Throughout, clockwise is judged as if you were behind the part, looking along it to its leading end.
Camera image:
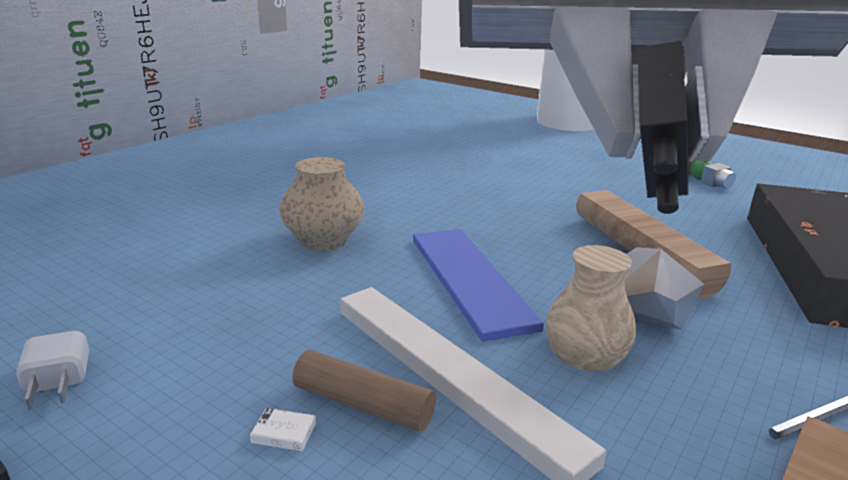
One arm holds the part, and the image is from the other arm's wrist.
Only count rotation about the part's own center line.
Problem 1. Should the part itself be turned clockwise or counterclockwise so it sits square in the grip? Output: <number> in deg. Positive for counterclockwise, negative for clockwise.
17
